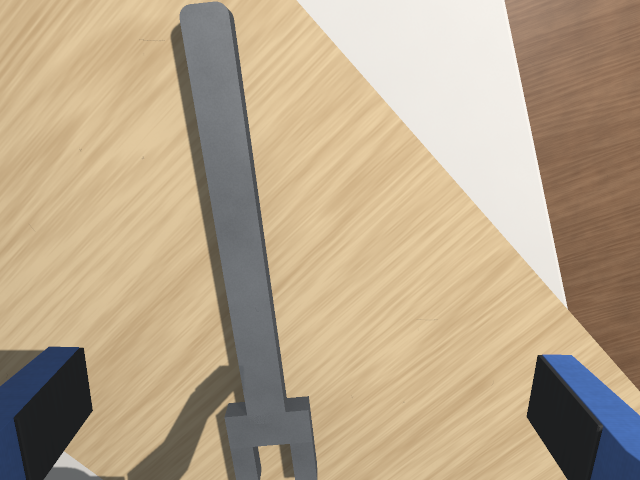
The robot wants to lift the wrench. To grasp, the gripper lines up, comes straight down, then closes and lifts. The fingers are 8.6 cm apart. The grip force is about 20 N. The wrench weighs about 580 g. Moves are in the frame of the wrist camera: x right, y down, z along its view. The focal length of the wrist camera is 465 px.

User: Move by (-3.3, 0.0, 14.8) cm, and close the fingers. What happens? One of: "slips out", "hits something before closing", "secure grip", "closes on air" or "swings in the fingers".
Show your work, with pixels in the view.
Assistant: Open fingertips: (168, 292) and (336, 295)
Their height above the table: 0.8 cm
Way in: clear.
The fingers overlap it by 0.5 cm from their tips.
Width at the pads: 2.2 cm
Once gripped, the pads press on it about 5° from head-on.
Weight: about 580 g
Center of mass: (250, 298), 0.4 cm horizontally from the middle of where it's gripped
The pads can hold that.
Answer: secure grip

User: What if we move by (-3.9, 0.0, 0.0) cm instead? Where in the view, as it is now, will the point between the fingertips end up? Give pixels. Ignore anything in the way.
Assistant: (108, 382)
